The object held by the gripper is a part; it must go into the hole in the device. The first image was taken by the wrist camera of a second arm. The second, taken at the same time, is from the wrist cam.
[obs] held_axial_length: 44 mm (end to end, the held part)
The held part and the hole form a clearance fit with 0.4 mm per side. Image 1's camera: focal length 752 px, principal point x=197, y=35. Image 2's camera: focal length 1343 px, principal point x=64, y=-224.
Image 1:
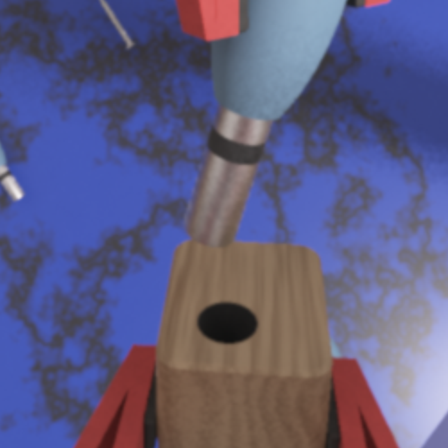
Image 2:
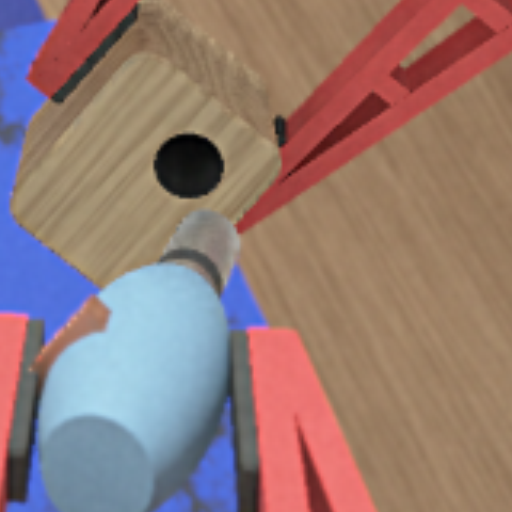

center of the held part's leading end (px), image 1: x=209, y=231
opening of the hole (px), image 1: x=227, y=322
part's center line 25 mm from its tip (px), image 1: x=268, y=36
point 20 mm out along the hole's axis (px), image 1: x=230, y=177
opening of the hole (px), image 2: x=188, y=166
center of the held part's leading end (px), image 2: x=207, y=241
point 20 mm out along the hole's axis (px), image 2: x=193, y=262
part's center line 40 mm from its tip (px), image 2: x=110, y=442
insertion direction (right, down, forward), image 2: [0.07, -0.15, 0.99]
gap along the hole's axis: 12 mm
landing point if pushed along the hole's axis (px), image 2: x=203, y=183
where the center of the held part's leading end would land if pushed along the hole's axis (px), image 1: x=207, y=318
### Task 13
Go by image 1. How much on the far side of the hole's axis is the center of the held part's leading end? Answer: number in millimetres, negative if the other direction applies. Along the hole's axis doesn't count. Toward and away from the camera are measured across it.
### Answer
1
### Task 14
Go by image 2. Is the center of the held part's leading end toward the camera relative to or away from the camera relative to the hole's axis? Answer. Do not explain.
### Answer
away
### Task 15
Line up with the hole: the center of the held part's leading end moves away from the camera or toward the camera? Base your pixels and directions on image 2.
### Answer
toward
